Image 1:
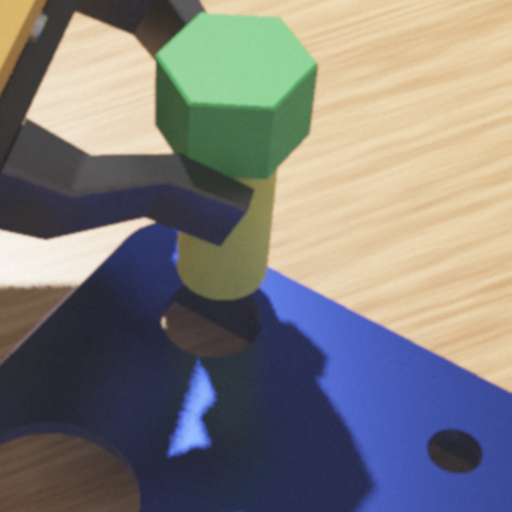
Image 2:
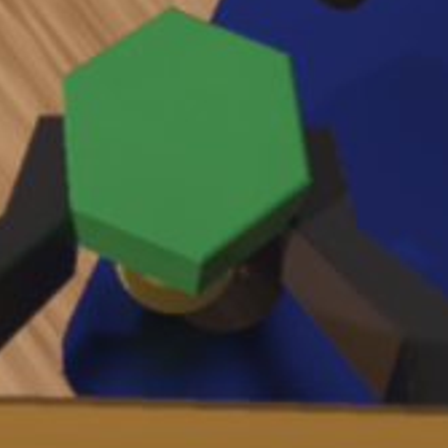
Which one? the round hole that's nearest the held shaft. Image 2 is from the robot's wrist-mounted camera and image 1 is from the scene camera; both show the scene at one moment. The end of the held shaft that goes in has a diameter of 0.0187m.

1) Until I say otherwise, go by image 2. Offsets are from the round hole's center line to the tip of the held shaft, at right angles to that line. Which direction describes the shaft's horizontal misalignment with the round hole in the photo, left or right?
Left
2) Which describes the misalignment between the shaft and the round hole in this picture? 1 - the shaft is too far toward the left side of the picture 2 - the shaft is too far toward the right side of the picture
1
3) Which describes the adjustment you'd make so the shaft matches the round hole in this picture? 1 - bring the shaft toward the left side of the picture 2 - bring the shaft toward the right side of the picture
2
